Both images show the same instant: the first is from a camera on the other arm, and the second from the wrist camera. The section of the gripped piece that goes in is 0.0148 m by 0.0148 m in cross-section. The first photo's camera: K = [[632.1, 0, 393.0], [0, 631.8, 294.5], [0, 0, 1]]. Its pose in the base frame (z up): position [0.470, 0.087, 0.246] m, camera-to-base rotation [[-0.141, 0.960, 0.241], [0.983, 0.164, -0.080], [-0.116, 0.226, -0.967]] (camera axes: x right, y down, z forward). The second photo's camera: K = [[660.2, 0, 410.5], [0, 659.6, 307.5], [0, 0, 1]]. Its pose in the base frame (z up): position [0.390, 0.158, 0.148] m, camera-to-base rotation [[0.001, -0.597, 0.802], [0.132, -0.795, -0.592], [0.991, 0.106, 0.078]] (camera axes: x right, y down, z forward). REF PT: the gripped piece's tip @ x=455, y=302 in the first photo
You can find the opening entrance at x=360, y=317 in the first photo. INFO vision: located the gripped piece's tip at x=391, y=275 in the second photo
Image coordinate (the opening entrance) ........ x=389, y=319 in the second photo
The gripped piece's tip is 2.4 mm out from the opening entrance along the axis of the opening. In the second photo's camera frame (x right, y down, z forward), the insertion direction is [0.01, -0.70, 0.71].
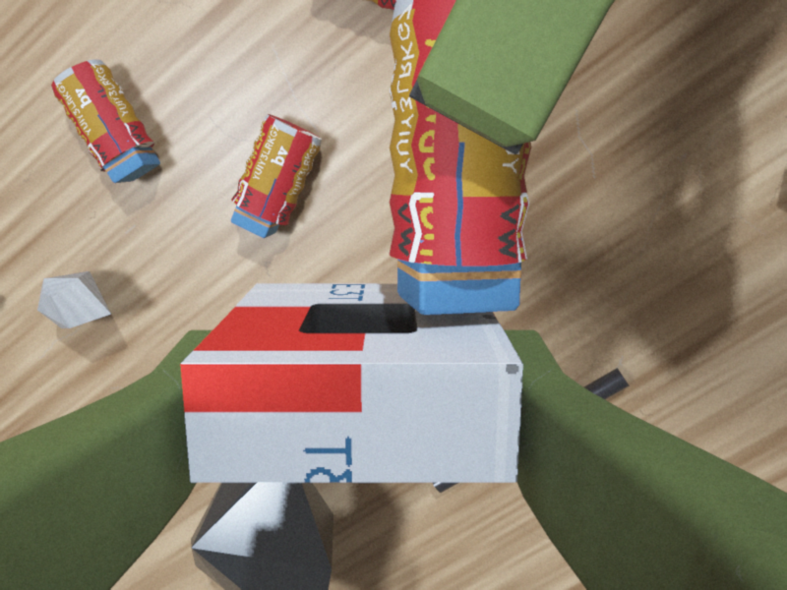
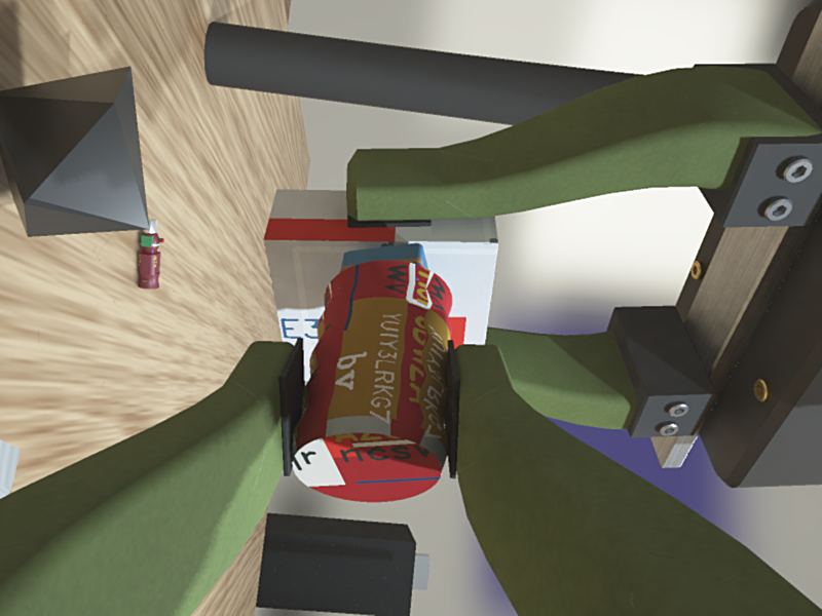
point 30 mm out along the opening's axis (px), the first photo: x=357, y=111
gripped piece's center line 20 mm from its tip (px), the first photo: x=458, y=166
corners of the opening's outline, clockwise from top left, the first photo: x=311, y=303, x=414, y=303, x=418, y=333, x=296, y=333
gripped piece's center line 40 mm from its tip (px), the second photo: x=368, y=458
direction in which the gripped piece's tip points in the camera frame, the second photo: [0.06, -0.70, 0.71]
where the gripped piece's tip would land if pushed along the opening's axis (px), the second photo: x=391, y=267
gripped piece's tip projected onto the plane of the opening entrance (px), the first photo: x=454, y=318

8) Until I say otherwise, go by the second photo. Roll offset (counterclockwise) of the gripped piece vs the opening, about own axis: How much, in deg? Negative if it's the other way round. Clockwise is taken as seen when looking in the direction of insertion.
12

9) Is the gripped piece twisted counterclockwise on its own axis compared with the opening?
yes

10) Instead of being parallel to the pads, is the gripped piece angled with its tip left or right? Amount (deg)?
right, 3 degrees

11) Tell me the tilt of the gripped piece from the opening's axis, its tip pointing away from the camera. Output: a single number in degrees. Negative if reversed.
0

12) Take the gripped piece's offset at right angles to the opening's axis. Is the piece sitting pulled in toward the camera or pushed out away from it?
Pulled in toward the camera, 14.3 mm.

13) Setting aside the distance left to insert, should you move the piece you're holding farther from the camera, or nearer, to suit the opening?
Farther

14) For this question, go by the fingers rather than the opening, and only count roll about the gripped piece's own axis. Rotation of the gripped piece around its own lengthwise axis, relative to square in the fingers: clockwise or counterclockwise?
counterclockwise

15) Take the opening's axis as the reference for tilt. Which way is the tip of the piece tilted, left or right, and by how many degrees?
Right, 3 degrees

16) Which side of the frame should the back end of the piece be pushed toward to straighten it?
Right

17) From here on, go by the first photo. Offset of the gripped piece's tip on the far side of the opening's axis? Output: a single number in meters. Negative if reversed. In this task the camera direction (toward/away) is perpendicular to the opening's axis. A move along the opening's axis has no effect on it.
-0.0001

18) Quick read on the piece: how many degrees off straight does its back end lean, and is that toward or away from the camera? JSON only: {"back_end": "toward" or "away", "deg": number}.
{"back_end": "away", "deg": 3}

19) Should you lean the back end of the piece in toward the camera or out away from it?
toward
